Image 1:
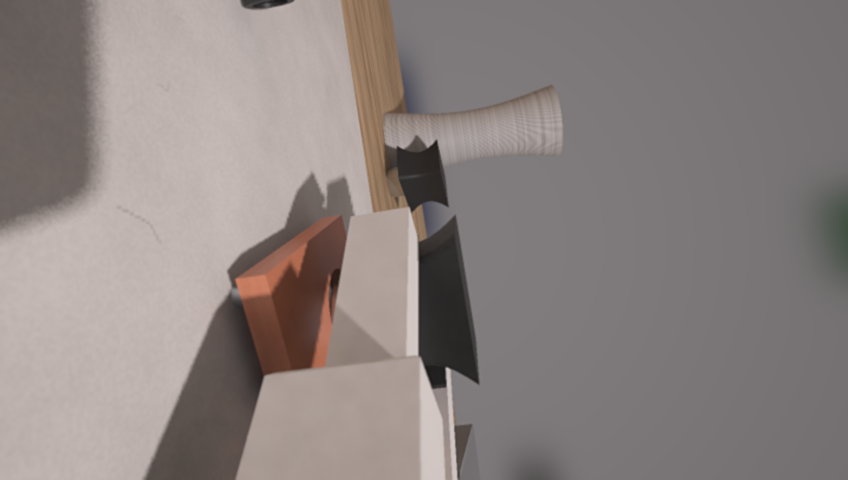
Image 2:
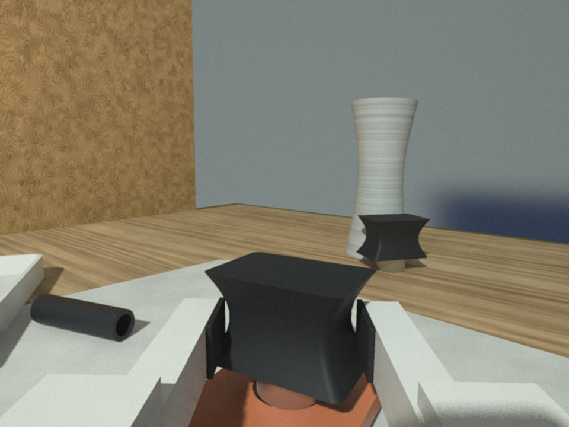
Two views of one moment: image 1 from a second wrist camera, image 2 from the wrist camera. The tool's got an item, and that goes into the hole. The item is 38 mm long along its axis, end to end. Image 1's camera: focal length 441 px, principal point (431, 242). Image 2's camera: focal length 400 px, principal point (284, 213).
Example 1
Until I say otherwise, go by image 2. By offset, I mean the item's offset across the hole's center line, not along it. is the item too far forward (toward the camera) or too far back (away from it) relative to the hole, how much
too far forward, 2 mm
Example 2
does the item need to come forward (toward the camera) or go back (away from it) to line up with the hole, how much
back, 2 mm
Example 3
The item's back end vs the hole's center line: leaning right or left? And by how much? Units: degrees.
0°
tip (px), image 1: (342, 312)
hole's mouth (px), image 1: (342, 306)
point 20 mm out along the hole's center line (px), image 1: (406, 297)
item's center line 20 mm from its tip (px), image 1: (406, 303)
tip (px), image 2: (289, 389)
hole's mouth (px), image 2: (290, 385)
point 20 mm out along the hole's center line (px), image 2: (291, 326)
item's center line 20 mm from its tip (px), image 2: (290, 328)
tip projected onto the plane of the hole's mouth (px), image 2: (289, 390)
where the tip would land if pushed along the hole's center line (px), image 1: (341, 312)
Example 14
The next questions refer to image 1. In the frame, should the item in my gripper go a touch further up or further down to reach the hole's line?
up
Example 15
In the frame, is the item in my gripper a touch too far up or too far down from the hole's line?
down
